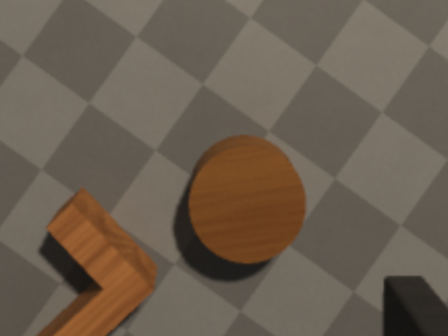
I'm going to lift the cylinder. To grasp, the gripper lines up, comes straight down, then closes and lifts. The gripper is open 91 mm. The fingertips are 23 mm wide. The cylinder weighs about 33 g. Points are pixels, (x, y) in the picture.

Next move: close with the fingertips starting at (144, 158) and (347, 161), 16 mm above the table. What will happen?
It's held firmly, and lifts cleanly.
